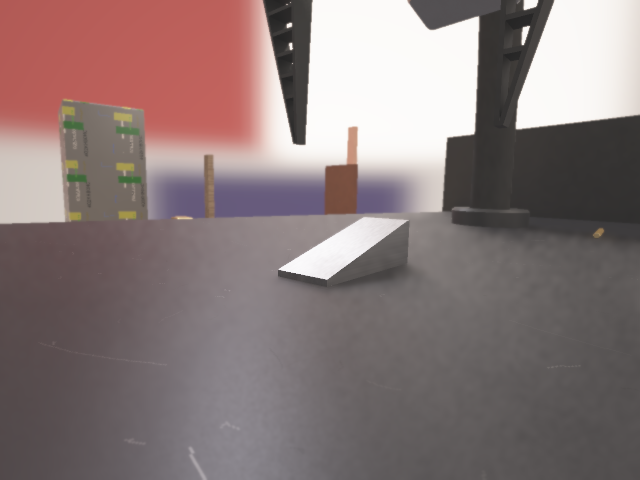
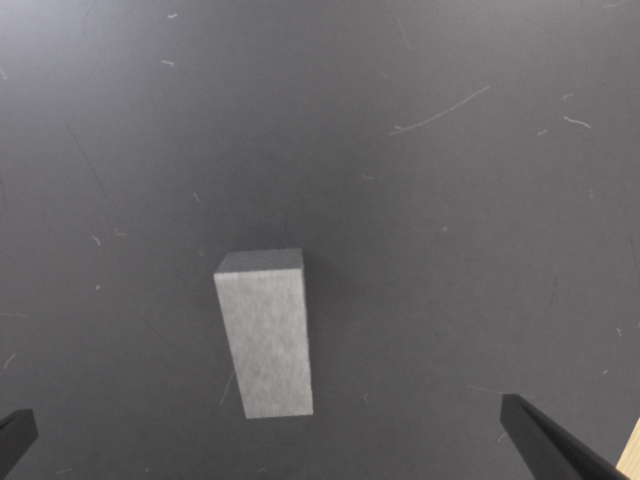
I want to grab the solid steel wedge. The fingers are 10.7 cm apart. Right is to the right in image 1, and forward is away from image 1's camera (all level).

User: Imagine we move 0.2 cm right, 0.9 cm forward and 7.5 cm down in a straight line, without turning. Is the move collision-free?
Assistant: No
